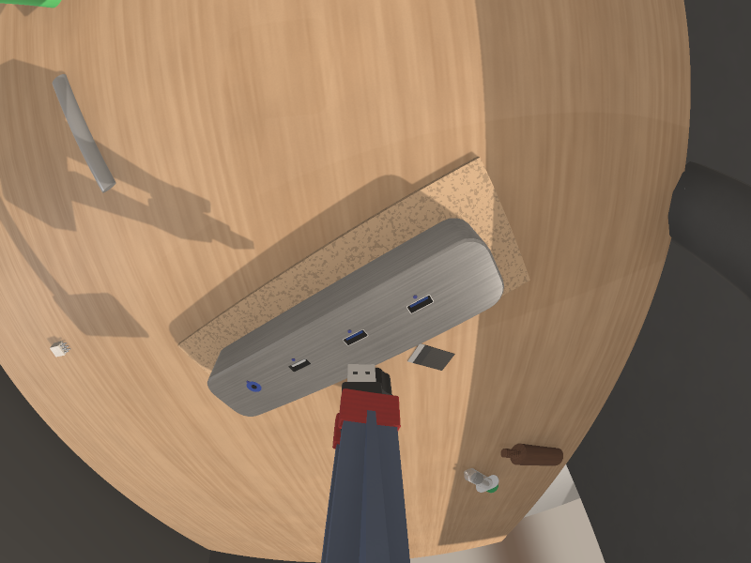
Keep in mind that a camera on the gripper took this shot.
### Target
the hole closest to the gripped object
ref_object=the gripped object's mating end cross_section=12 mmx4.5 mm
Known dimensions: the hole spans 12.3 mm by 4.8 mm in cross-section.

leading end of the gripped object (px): [361, 367]
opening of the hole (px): [355, 337]
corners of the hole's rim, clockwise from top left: [342, 339], [362, 329], [368, 335], [348, 345]
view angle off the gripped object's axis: 45.4 degrees
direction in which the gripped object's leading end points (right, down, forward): [-0.05, -0.50, 0.86]
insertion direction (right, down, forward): [-0.05, -0.50, 0.86]
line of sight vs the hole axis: 40.2 degrees
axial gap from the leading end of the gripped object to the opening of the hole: 23.1 mm
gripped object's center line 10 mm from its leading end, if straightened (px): [361, 383]
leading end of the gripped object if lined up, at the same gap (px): [355, 370]
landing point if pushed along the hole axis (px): [360, 334]
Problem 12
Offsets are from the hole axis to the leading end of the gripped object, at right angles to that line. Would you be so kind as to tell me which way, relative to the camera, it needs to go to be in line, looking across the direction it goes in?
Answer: Away from the camera
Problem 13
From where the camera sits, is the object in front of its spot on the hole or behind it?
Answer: in front
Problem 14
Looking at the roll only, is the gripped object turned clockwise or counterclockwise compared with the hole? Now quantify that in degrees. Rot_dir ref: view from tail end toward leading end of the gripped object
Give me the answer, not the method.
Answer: clockwise, 33.9 degrees
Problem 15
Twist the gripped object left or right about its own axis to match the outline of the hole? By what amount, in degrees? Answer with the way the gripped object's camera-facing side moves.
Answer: left, 33.9 degrees
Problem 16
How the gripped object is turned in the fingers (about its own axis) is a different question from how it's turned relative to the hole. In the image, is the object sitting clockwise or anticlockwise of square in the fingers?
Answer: anticlockwise
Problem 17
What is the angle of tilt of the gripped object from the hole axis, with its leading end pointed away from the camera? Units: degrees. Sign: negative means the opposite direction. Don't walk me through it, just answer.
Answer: 0.0
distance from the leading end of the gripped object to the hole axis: 3.2 mm
